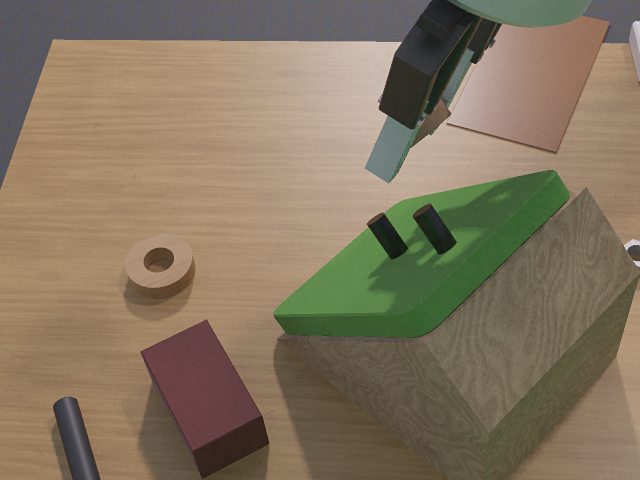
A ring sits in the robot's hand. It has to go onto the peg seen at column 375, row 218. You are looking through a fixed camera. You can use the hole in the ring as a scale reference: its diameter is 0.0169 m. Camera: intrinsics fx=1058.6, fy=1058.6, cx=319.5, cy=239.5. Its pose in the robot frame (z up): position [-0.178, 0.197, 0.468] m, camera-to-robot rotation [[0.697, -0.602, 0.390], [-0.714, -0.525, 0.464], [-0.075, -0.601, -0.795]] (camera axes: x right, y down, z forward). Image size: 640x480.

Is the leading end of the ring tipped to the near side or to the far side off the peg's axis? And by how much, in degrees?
near side, 8°
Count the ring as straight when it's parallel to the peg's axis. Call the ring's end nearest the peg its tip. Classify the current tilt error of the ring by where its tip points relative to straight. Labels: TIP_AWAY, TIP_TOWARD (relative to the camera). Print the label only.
TIP_TOWARD
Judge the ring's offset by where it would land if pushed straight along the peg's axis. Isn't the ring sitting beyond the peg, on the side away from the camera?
Yes
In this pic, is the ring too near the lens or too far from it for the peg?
Too far
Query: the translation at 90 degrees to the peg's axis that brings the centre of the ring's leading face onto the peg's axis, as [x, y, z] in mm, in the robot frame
[-35.3, 10.4, -10.8]
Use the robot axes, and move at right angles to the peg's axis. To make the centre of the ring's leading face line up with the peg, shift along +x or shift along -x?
-x
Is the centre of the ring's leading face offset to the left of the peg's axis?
no
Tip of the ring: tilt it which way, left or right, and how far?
4° to the left
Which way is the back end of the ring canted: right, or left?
It's canted left.
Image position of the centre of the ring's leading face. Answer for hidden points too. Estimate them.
(420, 138)
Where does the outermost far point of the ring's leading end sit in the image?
(417, 136)
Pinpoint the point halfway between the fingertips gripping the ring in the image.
(402, 146)
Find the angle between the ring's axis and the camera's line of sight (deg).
87°
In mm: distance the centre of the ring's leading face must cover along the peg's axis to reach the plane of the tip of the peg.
19 mm
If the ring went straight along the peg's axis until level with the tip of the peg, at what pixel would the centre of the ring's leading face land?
(442, 171)
